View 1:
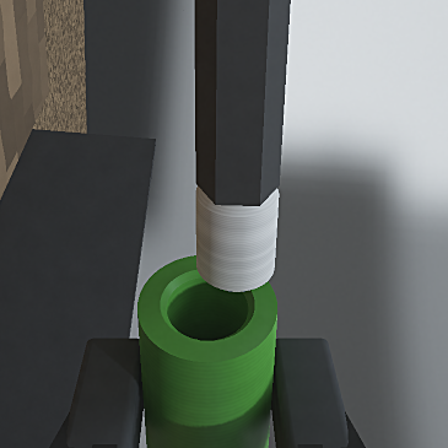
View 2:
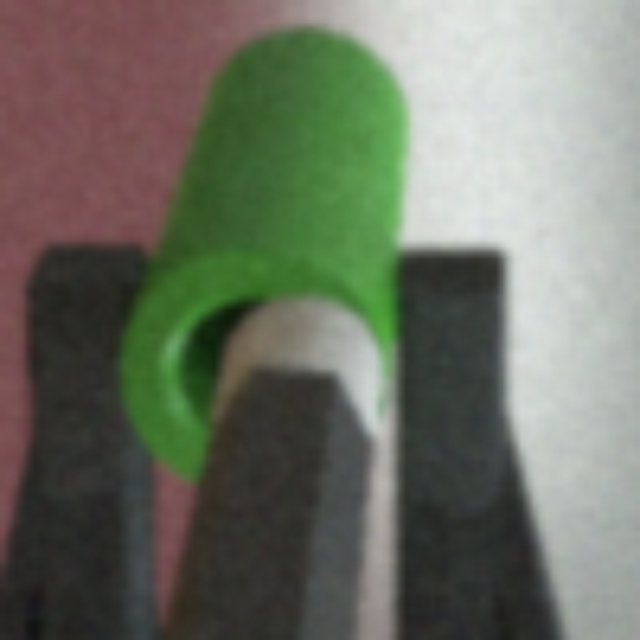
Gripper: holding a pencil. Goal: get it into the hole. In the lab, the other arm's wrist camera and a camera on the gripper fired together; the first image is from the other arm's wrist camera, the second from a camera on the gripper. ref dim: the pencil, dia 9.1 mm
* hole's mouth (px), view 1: (207, 302)
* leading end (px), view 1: (235, 269)
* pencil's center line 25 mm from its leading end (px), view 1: (240, 69)
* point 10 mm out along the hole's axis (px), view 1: (207, 232)
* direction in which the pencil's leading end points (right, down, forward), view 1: [0.00, 0.92, 0.39]
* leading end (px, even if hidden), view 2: (304, 364)
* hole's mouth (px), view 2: (253, 376)
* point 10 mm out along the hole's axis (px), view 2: (240, 439)
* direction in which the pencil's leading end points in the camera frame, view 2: [0.12, -0.32, 0.94]
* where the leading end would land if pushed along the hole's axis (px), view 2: (307, 346)
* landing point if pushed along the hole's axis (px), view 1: (234, 289)
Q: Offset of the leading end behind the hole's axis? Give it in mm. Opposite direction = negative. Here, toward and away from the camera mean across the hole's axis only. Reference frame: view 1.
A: +2.0
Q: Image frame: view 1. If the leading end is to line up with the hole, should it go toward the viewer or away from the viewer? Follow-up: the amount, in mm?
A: toward, 2.0 mm
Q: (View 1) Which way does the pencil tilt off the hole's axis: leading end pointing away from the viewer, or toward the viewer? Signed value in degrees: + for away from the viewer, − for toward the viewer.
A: -1.2
